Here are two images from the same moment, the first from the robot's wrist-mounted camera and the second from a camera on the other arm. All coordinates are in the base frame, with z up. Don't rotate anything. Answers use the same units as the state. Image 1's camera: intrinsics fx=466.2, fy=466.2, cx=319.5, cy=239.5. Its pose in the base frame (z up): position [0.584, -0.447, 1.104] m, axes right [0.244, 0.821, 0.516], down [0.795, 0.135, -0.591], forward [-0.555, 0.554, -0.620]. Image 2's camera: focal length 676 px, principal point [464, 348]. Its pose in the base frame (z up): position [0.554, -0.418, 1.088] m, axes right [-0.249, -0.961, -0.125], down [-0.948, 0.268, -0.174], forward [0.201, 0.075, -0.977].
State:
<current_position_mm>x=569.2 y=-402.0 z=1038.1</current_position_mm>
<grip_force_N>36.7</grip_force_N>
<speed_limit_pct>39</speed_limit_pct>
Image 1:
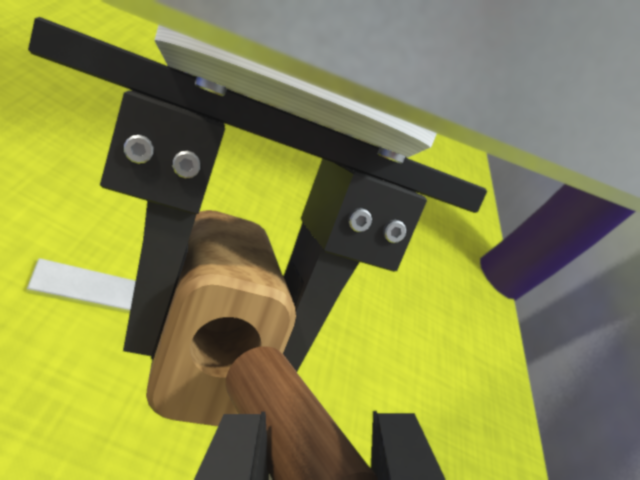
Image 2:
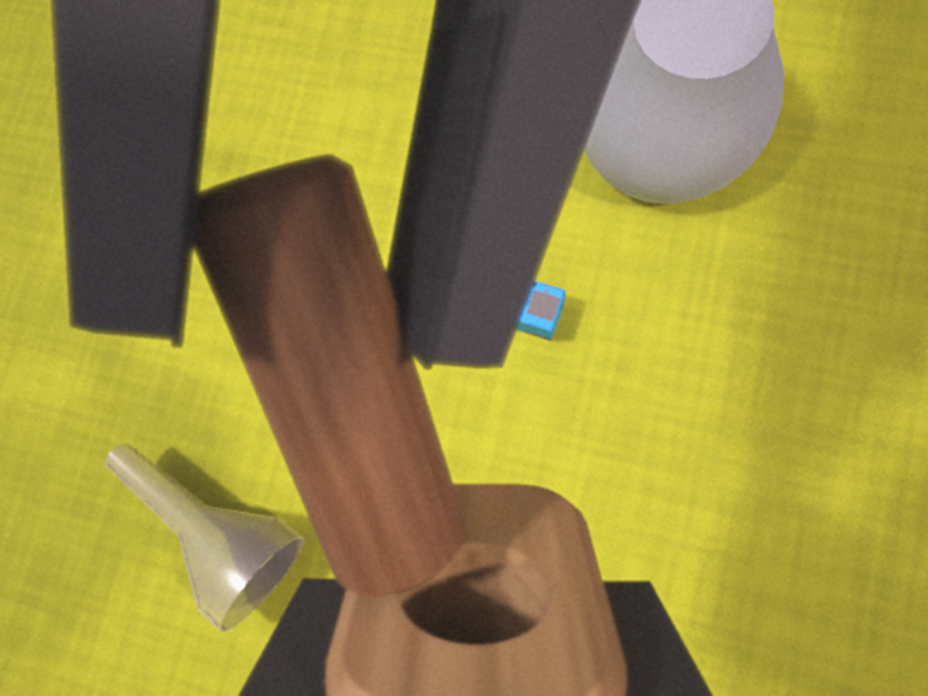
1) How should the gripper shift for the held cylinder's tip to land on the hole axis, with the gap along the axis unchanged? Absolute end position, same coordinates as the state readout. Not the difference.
x=565.8 y=-408.5 z=1040.2

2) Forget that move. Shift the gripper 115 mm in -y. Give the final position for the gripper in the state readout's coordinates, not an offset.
x=569.2 y=-517.0 z=1038.1
